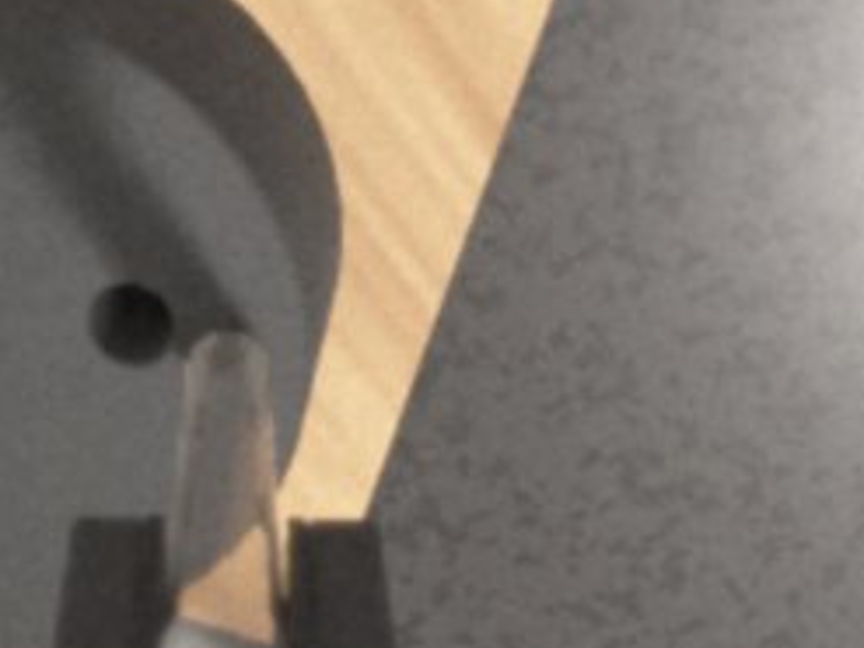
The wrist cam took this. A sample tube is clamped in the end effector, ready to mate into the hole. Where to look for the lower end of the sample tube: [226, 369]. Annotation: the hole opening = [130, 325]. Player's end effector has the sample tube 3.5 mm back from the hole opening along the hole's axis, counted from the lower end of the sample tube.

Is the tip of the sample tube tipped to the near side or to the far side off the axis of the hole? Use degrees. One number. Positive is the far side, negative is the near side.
13

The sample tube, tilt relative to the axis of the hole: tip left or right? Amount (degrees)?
left, 4 degrees

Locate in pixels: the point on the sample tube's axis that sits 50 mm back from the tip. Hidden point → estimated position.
[225, 561]

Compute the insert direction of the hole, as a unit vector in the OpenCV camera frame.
[0.16, -0.54, 0.83]

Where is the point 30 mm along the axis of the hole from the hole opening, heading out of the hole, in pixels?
[62, 475]

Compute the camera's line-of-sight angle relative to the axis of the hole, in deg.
28 degrees

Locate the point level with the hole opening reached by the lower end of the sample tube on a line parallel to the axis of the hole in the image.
[232, 353]
